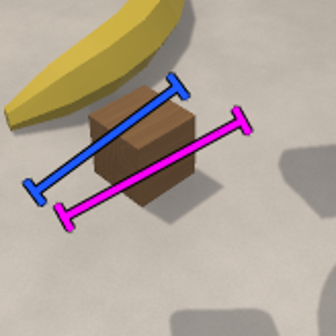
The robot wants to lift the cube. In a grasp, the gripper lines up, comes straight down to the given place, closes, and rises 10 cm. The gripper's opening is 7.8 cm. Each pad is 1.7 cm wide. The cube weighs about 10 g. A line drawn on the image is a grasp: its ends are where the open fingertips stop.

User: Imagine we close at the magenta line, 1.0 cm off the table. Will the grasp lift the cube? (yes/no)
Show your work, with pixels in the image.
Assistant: Open fingertips: (64, 217) and (241, 120)
Way in: clear.
The fingers overlap it by 1.6 cm from their tips.
Width at the pads: 2.6 cm
Once gripped, the pads press on it head-on.
Weight: about 10 g
Center of mass: (143, 144), 0.9 cm horizontally from the middle of where it's gripped
The pads can hold that.
Answer: yes
